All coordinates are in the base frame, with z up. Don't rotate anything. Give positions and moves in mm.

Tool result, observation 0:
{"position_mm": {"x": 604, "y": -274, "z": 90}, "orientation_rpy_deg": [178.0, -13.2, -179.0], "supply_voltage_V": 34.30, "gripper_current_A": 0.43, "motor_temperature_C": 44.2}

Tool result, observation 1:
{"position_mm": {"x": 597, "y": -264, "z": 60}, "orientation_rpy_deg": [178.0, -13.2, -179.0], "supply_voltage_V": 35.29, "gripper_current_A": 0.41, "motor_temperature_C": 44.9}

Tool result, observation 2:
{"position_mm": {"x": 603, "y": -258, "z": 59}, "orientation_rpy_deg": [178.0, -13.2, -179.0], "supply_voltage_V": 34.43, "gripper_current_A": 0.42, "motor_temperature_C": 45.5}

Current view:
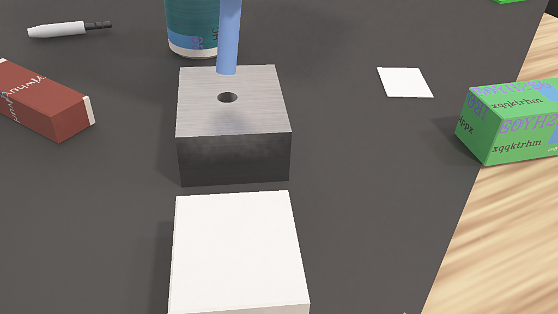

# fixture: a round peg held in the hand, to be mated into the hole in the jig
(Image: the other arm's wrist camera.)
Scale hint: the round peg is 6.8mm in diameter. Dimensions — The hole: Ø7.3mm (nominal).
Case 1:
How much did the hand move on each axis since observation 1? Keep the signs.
{"x": 6, "y": 6, "z": -1}
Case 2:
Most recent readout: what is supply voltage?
34.43 V
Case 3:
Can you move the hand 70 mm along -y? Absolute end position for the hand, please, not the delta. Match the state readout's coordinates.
{"x": 603, "y": -328, "z": 59}
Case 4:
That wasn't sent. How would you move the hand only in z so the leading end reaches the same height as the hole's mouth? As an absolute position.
{"x": 603, "y": -258, "z": 49}
